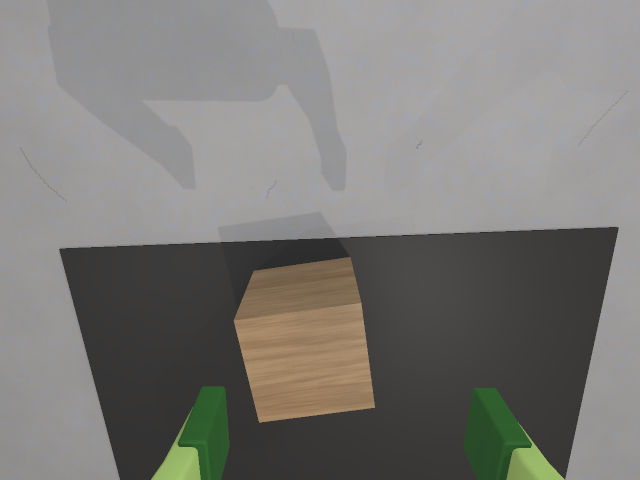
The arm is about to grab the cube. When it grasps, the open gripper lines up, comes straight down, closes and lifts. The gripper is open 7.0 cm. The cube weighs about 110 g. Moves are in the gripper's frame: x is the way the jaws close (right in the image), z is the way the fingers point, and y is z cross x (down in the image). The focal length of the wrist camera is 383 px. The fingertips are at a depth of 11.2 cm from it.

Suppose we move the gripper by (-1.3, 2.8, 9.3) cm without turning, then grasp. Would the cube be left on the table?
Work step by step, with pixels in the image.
Open fingertips: (245, 329) and (373, 330)
Their height above the table: 2.6 cm
Way in: clear.
The fingers overlap it by 3.2 cm from their tips.
Width at the pads: 6.0 cm
Once gripped, the pads press on it about 10° from head-on.
Weight: about 110 g
Center of mass: (308, 332), 0.1 cm horizontally from the middle of where it's gripped
The pads can hold that.
Answer: No.

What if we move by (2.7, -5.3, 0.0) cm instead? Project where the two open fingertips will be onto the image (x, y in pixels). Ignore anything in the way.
(323, 248) and (602, 250)

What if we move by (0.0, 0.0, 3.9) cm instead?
(249, 342) and (430, 343)

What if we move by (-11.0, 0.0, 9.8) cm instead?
(60, 278) and (193, 279)

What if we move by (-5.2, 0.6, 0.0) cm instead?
(51, 433) and (288, 434)
